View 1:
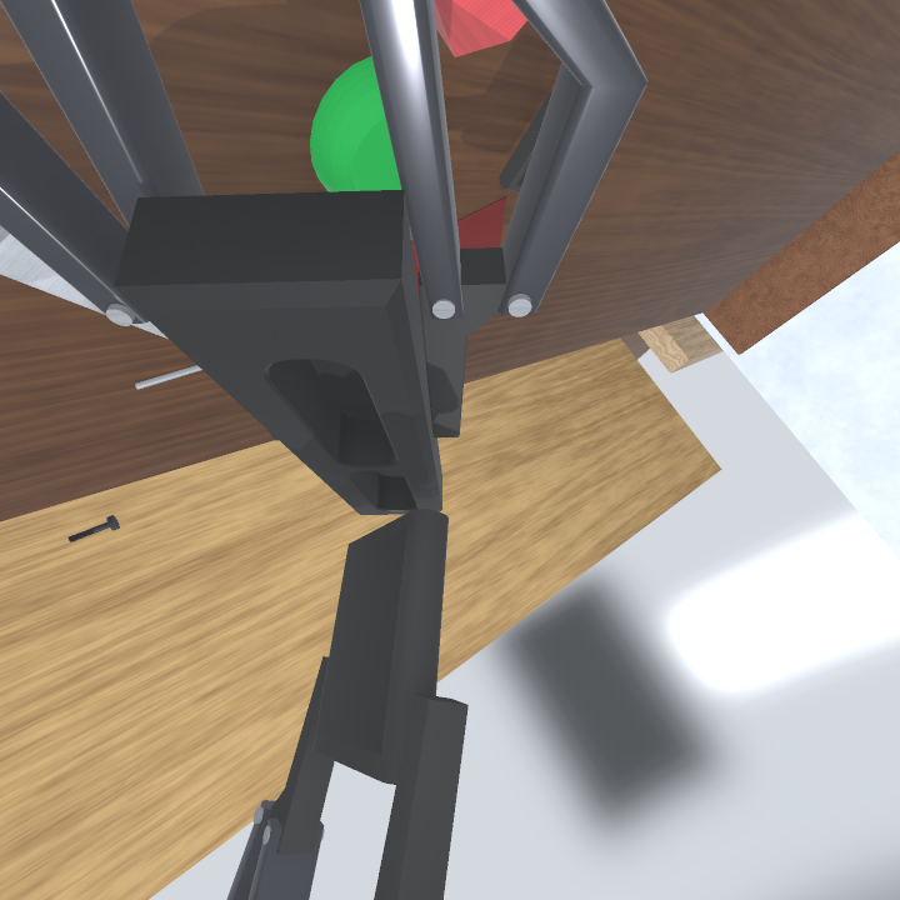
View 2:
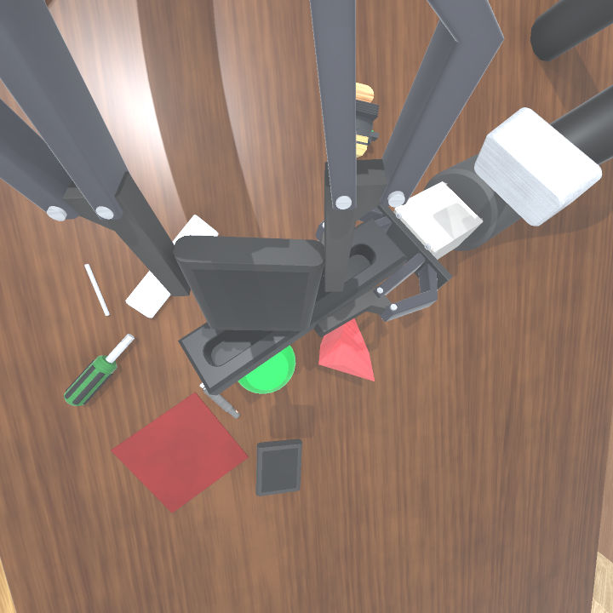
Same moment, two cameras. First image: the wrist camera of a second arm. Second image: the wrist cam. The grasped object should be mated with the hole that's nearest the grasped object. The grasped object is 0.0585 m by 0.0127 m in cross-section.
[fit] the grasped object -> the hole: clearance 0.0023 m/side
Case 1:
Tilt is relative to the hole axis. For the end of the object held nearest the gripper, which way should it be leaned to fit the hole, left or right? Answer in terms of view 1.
right
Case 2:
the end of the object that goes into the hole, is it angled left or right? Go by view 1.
right
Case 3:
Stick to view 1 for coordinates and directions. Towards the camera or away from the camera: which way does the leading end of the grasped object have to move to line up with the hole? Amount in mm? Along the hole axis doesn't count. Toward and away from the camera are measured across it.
away, 8.2 mm
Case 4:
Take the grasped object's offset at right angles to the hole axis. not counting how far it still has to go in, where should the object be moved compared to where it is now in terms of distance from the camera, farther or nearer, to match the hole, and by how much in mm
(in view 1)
farther, 8.2 mm
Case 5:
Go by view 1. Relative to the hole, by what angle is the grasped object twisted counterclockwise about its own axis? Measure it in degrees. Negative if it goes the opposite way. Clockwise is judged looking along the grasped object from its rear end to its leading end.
-35
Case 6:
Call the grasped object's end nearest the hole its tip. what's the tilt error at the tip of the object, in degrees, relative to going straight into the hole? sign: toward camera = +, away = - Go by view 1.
-8°
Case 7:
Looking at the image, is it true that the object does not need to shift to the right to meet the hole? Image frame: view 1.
Yes
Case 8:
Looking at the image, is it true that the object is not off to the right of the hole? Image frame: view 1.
No
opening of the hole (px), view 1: (388, 494)
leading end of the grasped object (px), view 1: (393, 532)
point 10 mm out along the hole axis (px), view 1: (387, 521)
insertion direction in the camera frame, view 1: [-0.01, -0.95, 0.32]
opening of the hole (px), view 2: (250, 329)
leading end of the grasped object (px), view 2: (259, 320)
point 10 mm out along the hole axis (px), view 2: (247, 325)
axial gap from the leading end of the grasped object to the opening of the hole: 15.5 mm
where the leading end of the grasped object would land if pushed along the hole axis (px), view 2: (263, 327)
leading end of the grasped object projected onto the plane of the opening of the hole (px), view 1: (394, 489)
